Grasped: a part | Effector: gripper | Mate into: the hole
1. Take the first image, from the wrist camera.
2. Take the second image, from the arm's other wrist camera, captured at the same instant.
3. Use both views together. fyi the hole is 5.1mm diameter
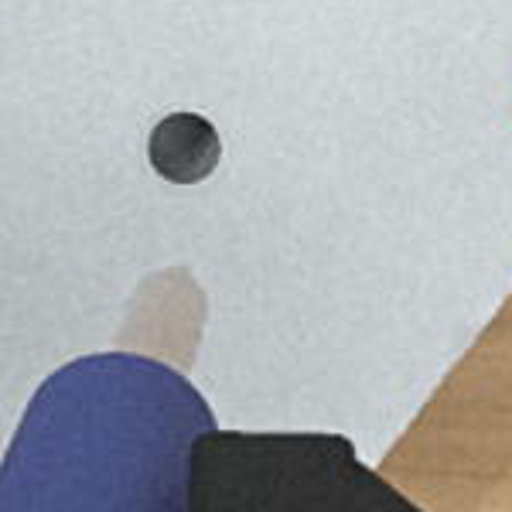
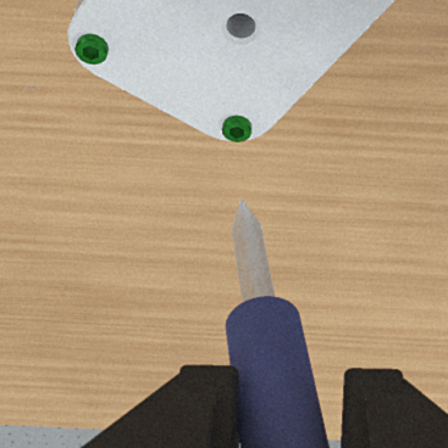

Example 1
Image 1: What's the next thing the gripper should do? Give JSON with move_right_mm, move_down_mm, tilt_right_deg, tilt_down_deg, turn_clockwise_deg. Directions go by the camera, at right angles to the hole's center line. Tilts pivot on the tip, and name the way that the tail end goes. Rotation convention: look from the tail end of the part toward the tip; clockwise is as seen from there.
{"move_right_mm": 2.3, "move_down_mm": 0.0, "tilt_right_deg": 9, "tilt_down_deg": -8, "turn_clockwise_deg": 0}
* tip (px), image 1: (182, 268)
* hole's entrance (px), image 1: (184, 149)
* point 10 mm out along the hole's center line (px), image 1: (193, 172)
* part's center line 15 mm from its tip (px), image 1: (145, 377)
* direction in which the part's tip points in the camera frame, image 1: [0.19, -0.19, 0.96]
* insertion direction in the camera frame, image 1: [0.03, -0.06, 1.00]
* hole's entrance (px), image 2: (240, 28)
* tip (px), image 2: (241, 201)
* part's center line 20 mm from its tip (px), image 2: (259, 304)
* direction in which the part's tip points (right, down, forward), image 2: [-0.14, -0.60, 0.79]
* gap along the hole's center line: 41 mm
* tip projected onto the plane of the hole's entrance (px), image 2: (254, 28)
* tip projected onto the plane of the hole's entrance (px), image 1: (151, 150)
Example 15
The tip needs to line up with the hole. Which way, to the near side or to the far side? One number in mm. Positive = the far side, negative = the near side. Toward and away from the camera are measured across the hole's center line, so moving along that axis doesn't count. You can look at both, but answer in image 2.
0
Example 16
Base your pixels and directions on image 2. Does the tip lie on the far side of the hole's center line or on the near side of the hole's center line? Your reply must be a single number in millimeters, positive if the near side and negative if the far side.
0
